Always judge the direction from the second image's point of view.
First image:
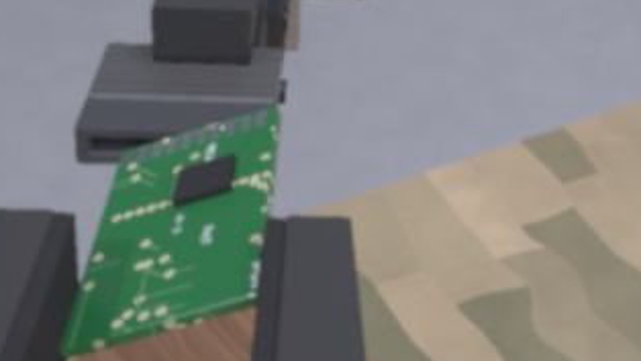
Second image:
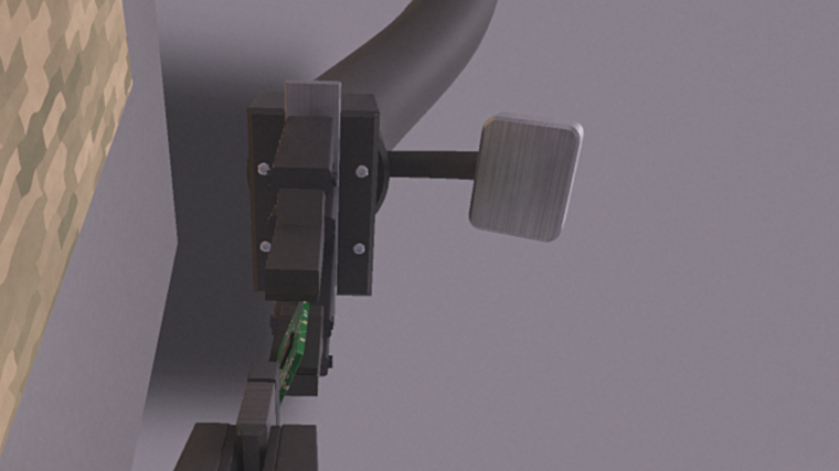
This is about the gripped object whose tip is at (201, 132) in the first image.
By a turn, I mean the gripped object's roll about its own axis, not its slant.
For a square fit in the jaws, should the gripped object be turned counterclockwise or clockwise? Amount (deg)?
counterclockwise, 21°
